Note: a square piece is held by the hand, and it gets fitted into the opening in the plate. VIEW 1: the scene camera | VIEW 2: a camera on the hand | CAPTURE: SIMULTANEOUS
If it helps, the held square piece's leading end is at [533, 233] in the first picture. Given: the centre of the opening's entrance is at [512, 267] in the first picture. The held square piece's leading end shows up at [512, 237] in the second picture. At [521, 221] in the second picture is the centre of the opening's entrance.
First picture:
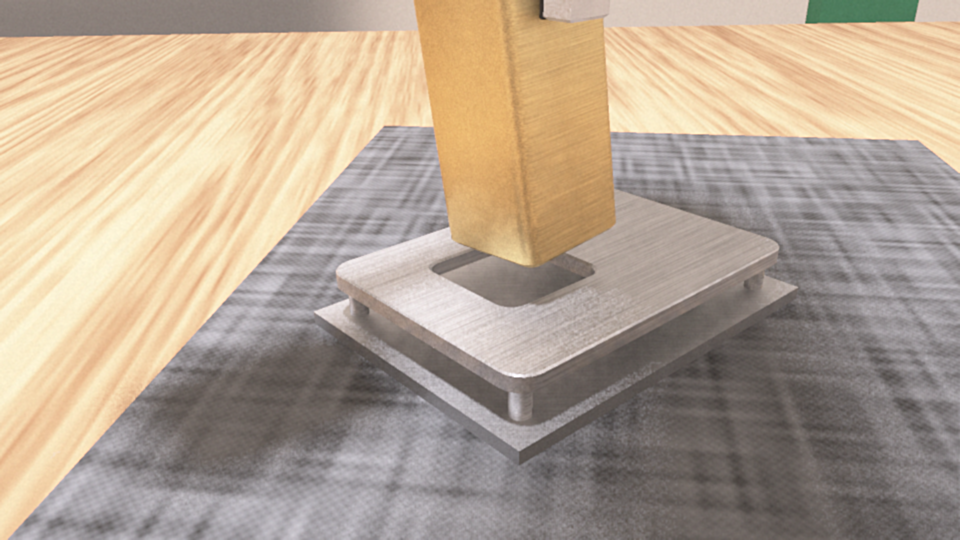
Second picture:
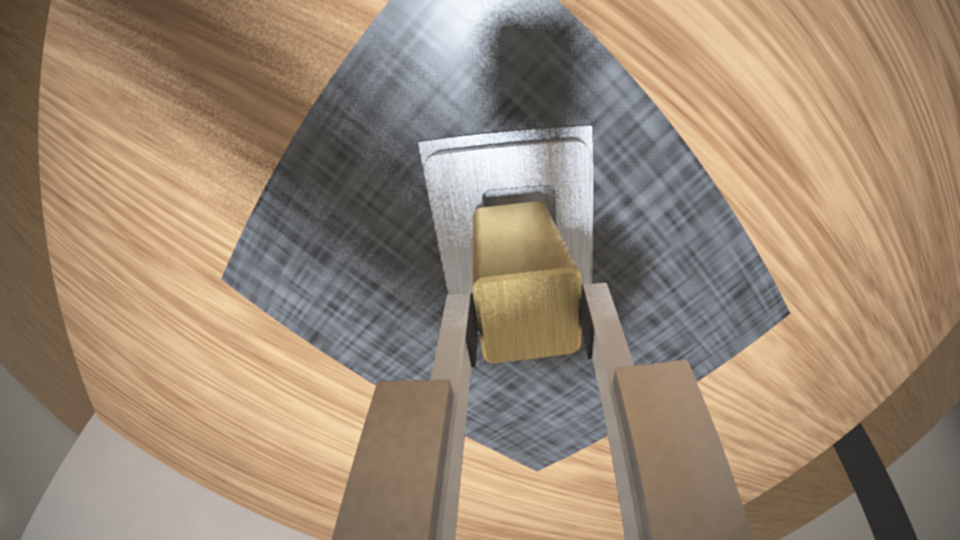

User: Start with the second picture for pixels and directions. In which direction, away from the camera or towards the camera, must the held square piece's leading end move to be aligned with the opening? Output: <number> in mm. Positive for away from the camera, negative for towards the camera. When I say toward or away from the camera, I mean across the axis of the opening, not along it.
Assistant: -2.8

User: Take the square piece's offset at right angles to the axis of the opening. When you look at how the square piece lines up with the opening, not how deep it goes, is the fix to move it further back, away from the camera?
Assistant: No

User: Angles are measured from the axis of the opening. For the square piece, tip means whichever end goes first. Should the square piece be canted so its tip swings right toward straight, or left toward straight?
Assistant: Right

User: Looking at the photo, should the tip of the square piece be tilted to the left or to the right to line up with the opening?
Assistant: To the right.

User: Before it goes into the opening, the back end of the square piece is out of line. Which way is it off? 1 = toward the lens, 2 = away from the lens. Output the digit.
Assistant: 1
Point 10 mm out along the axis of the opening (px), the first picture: [513, 231]
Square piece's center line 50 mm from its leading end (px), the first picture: [510, 28]
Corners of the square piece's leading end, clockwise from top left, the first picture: [452, 241], [533, 204], [616, 226], [532, 269]
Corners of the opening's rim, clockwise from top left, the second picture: [481, 191], [554, 185], [557, 249], [489, 254]
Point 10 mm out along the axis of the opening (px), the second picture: [521, 231]
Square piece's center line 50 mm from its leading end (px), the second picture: [525, 297]
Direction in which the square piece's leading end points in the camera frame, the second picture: [-0.02, -0.45, 0.89]
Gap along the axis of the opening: 10.0 mm
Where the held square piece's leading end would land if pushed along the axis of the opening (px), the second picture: [511, 227]
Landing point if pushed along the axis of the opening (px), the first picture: [532, 270]

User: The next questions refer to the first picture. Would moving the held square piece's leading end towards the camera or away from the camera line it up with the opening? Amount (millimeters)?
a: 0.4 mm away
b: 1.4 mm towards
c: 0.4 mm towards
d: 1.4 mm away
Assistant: d

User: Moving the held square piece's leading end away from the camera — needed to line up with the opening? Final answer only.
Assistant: Yes
